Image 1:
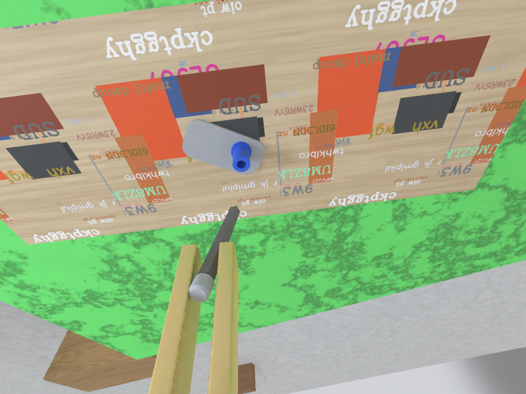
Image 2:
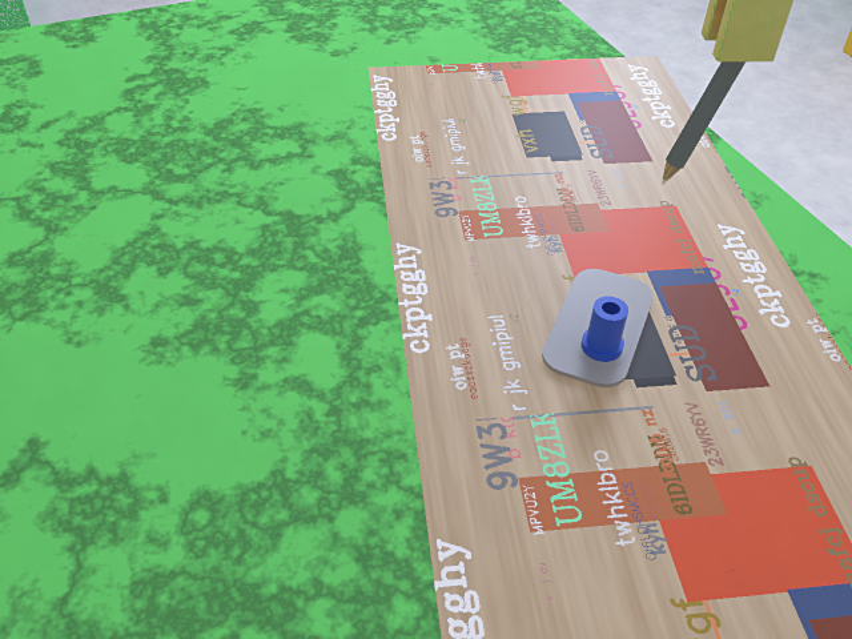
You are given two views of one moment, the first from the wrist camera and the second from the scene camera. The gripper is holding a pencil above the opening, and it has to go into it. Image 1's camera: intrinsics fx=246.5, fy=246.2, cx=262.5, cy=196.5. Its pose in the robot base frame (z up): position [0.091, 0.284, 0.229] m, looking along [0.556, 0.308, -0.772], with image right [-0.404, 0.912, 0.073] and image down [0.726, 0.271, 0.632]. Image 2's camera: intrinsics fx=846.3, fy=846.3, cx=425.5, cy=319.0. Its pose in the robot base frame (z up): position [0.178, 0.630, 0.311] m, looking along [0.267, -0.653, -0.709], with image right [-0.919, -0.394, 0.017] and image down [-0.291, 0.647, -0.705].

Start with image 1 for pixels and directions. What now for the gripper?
Tilt the pencil's rear end 9° to the right and 18° further from the camera, pivoting on its leading end. Shift the pencil 4 mm to the right and 10 mm further from the camera. Then guide it straight in.
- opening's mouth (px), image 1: (241, 164)
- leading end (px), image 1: (236, 205)
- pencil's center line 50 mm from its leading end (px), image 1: (220, 243)
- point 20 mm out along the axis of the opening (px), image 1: (241, 176)
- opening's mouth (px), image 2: (611, 308)
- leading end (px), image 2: (662, 184)
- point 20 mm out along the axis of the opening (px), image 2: (618, 277)
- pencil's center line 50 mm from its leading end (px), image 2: (725, 75)
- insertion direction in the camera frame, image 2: [-0.02, 0.71, 0.71]
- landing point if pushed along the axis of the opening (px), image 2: (630, 303)
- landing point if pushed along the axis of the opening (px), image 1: (237, 155)
